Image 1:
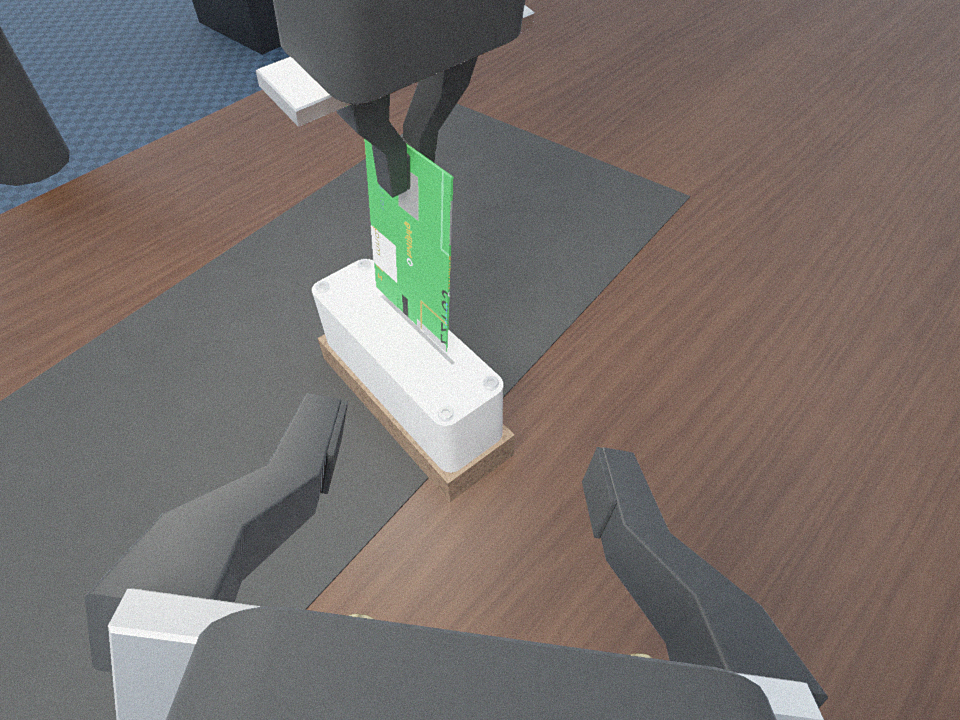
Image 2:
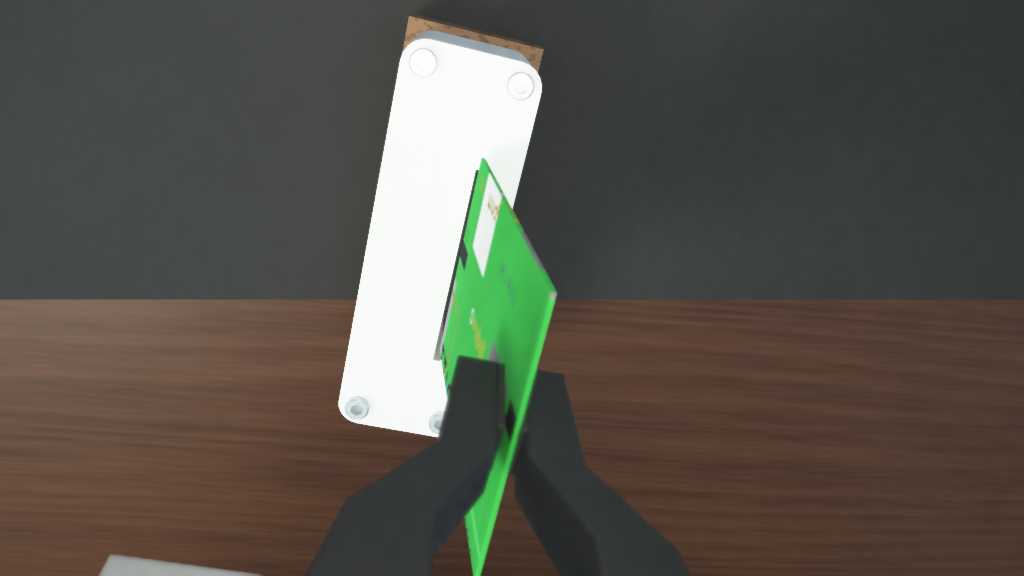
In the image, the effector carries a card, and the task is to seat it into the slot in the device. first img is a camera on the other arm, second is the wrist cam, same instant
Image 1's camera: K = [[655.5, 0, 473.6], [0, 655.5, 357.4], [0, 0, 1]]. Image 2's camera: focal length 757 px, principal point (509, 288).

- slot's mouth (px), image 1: (416, 328)
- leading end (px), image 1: (410, 318)
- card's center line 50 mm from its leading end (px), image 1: (407, 226)
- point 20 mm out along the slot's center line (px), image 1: (411, 296)
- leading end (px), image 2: (461, 257)
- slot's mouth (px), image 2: (457, 270)
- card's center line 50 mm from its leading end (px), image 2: (484, 344)
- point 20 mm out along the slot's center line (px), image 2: (456, 298)
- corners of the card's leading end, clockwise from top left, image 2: (480, 162), (483, 163), (443, 344), (440, 344)
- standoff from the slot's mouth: 2.7 mm
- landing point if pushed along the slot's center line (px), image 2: (461, 254)
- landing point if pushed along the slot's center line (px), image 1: (410, 322)
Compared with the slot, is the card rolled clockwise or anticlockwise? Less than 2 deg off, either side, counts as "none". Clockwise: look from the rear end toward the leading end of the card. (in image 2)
none
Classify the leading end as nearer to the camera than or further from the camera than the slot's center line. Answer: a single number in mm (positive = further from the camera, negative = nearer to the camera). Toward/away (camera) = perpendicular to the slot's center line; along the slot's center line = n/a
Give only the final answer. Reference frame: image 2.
-4.4
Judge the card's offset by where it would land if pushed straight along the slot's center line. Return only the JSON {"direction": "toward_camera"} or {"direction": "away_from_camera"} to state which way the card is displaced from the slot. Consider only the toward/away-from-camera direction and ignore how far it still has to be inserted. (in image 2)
{"direction": "toward_camera"}
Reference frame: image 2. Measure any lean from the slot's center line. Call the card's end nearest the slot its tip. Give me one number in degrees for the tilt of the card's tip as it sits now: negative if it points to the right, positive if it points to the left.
+6°
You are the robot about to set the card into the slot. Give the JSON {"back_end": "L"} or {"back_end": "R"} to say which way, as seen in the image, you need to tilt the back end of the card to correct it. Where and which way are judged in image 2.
{"back_end": "L"}
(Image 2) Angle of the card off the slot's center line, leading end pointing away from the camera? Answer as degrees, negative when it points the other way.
-1
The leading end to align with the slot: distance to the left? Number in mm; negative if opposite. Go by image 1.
-2.1
